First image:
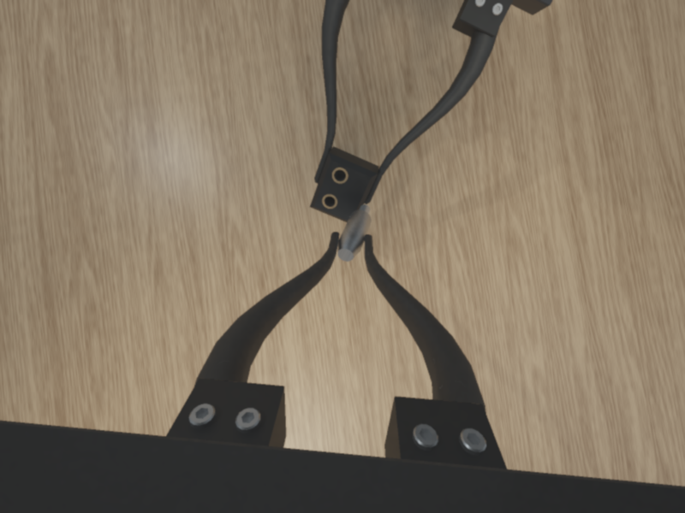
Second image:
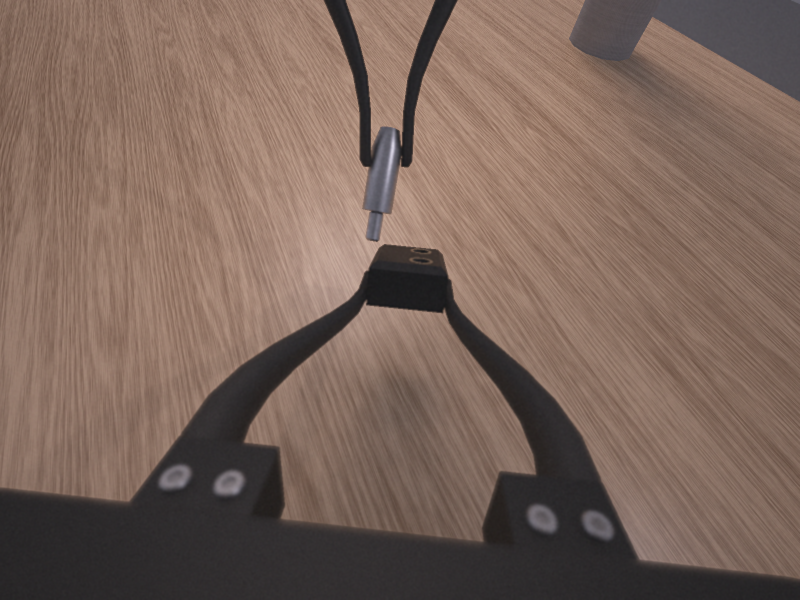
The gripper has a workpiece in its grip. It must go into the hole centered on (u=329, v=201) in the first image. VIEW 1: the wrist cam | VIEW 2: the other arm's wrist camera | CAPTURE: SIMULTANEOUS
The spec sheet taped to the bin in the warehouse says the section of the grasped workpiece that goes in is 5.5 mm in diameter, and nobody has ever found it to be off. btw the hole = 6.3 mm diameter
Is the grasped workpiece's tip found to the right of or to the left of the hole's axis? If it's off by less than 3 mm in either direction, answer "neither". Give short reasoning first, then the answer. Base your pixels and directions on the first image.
Leading end at [365, 208], hole at [329, 201]
Gap along the axis ≈ 3.3 mm
Pushed straight in, it lands at [366, 205]
Its miss has a component of 35.7 px to the right
Scale that way ≈ 1.84 px/mm
Offset = 35.7 / 1.84 = 19.4 mm
Final answer: right

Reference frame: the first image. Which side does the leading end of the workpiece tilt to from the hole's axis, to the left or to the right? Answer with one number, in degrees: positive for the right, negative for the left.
5

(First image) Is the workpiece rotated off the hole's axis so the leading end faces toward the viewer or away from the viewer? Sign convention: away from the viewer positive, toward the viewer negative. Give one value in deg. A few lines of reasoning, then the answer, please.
Leading end at [365, 208]
30 mm back along its center line: [351, 241]
If it were straight, that would be at [360, 234]
The difference has a component of 9.7 px away from the viewer
At about 1.91 px/mm, that's 9.7 / 1.91 = 5.1 mm
Its back end leans asin(5.1 / 30) = 10° that way, so its leading end points toward the viewer
Final answer: -10
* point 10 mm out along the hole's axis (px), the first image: [326, 208]
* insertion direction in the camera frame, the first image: [0.14, -0.53, 0.84]
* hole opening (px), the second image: [420, 251]
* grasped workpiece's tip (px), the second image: [372, 240]
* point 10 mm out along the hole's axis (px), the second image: [423, 225]
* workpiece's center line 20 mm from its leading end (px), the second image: [380, 186]
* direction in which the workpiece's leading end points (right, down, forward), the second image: [-0.17, 0.97, 0.17]
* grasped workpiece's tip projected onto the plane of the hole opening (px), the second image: [371, 249]

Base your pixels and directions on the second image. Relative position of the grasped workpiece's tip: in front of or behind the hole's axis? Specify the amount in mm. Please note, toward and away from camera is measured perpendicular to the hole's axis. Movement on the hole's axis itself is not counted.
in front, 5.3 mm

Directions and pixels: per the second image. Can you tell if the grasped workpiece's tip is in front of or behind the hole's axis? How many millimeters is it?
in front, 5.3 mm
